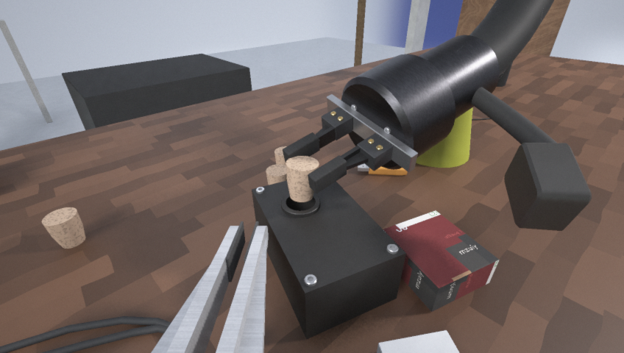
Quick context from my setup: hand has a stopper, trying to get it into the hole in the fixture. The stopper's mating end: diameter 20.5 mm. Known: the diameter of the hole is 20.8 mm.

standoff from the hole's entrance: 3.5 mm
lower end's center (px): (301, 195)
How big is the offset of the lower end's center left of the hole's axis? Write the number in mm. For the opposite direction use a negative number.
-0.7
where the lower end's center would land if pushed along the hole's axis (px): (301, 199)
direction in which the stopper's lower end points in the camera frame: [-0.05, 0.87, 0.48]
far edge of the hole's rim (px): (300, 193)
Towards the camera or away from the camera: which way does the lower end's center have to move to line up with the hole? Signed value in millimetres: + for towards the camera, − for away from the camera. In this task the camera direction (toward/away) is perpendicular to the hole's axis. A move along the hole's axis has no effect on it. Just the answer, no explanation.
2.1
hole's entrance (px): (300, 201)
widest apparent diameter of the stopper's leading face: 23 px
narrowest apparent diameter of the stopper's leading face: 13 px
